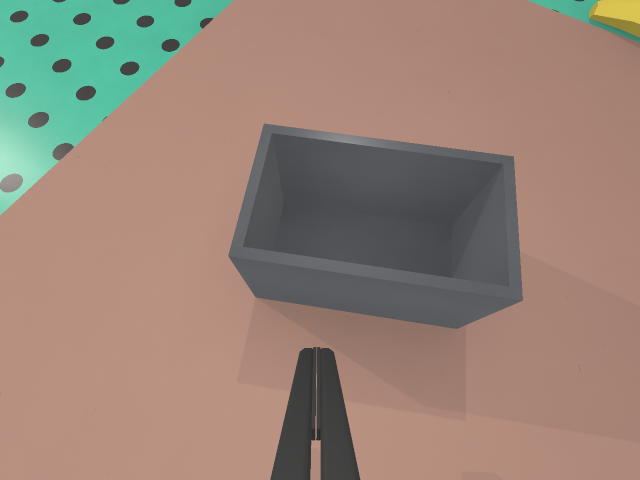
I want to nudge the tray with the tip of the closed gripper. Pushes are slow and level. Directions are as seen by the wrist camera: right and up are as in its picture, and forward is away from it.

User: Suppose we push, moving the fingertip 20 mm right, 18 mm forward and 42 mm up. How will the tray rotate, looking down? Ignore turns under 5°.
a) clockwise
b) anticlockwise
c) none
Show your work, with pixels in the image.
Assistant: The push goes from (316, 352) to (371, 222).
In the image, it goes mostly up.
The center of mass is at (367, 239). Projected to the push's height, it's at (376, 213).
The push's line passes through the center of mass.
Pushing up, through the center of mass, slides it with almost no turn.
Answer: c

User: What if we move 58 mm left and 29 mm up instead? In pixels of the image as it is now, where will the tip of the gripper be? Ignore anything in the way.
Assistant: (135, 263)

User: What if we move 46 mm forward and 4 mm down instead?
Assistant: (317, 329)
